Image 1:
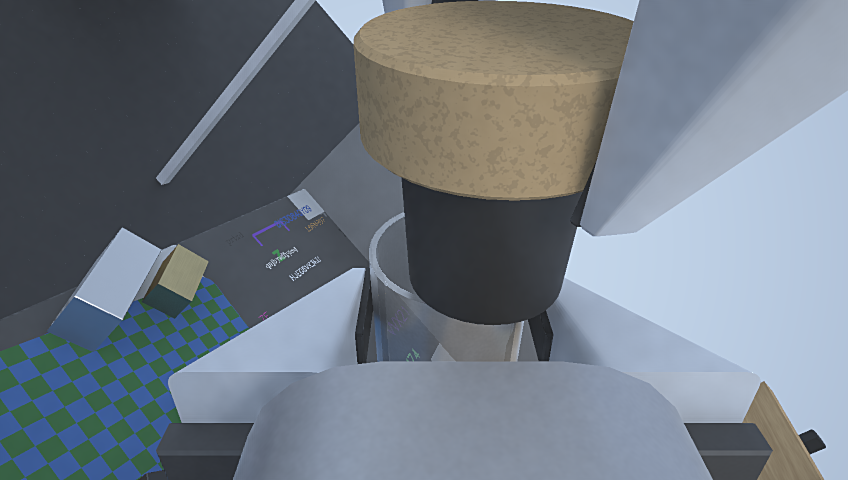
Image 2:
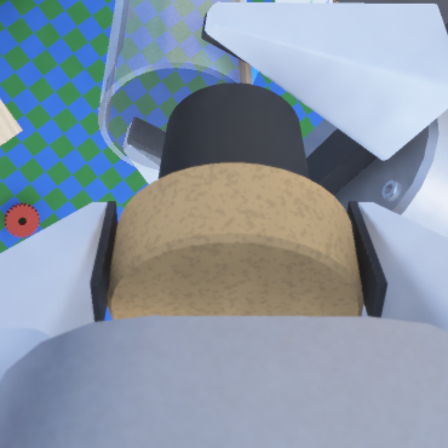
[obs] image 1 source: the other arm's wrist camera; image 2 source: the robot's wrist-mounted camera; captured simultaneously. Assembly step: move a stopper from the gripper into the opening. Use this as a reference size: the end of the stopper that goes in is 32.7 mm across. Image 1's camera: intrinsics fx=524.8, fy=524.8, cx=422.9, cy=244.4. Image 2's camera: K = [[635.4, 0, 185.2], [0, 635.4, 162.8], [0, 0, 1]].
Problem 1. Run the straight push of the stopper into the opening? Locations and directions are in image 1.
No. Swing the stopper's rear end 2° closer to the camera, pivoting on its leading end. Move the stopper 7.4 mm left and 10.6 mm farther from the camera. Then push it straight in.
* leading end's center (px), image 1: [484, 272]
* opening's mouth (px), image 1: [451, 249]
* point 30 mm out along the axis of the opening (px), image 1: [456, 123]
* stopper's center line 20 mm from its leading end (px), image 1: [492, 184]
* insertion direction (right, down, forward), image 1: [0.00, 0.79, 0.61]
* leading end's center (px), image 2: [233, 134]
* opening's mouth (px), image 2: [177, 124]
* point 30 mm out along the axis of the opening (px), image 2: [173, 228]
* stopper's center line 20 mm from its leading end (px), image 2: [233, 201]
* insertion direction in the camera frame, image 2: [0.01, -0.74, 0.67]
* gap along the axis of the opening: 3.0 mm
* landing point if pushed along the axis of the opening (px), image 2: [232, 125]
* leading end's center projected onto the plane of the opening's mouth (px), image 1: [483, 283]
